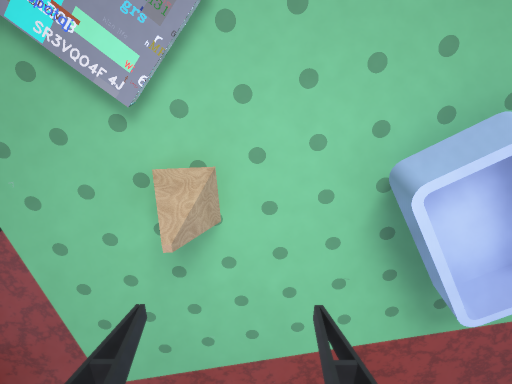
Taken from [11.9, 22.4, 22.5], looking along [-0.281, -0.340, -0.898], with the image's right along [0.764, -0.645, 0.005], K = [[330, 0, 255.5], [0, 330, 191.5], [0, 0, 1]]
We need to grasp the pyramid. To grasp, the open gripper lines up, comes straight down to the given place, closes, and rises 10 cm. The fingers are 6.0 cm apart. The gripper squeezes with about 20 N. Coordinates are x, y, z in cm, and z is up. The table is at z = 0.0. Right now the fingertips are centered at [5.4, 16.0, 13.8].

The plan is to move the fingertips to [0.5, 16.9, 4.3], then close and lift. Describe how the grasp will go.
It's held firmly, and lifts cleanly.
